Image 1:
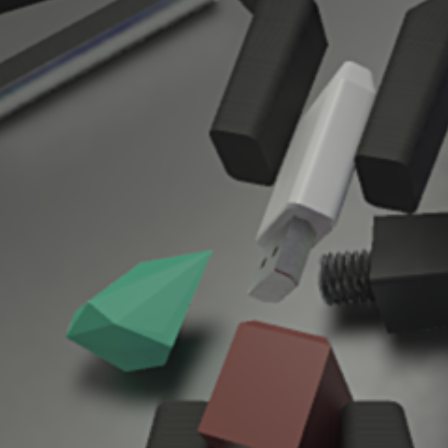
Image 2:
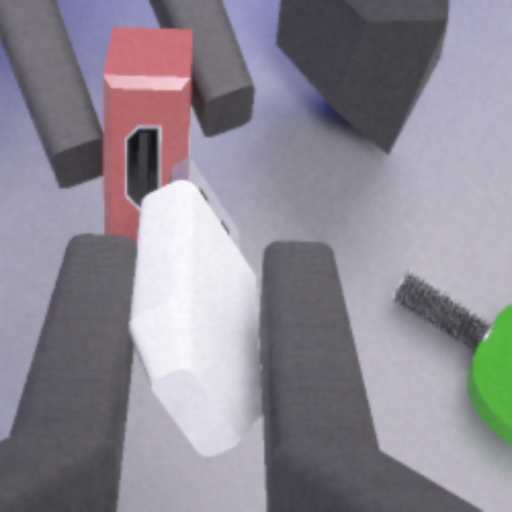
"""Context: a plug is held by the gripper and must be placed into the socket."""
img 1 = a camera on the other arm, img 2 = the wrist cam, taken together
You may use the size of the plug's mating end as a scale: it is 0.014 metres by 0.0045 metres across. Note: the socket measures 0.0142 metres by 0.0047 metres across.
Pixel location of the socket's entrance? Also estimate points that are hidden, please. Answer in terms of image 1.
[311, 369]
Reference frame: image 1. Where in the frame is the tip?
[273, 289]
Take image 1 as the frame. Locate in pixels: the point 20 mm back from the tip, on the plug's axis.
[314, 174]
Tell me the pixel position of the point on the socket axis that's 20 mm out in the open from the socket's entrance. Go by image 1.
[353, 245]
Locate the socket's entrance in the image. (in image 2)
[142, 168]
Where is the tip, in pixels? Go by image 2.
[200, 199]
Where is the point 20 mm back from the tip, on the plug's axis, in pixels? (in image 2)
[198, 298]
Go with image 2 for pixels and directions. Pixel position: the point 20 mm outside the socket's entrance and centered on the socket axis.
[132, 258]
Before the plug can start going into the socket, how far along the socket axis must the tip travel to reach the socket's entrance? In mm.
10 mm
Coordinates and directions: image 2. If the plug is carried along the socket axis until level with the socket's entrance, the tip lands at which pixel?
[201, 159]
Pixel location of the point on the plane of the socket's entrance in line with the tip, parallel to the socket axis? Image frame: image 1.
[251, 349]
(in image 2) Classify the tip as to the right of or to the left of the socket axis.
right
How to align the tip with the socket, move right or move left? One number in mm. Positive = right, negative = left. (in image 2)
-9
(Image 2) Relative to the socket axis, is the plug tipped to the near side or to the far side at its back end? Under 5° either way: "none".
none
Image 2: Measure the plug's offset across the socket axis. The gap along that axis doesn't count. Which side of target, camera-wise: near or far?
Near.
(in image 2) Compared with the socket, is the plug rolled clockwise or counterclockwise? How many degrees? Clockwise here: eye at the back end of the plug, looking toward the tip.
31° counterclockwise
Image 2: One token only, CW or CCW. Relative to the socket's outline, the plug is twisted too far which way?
CCW
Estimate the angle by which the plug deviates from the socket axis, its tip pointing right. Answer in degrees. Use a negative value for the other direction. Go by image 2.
0
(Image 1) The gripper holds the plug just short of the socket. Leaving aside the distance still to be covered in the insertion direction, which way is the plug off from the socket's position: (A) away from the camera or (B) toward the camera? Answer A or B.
A
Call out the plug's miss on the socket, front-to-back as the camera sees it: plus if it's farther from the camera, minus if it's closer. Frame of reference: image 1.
+1 mm
